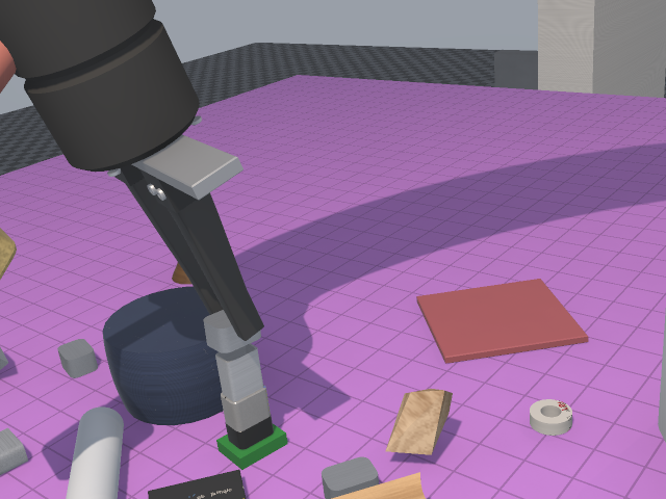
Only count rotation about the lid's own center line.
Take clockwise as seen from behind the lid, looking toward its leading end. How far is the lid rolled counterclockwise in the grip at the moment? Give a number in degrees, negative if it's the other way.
6
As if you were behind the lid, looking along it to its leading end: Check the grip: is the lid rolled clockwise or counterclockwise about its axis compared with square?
counterclockwise
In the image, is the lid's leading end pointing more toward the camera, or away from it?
away
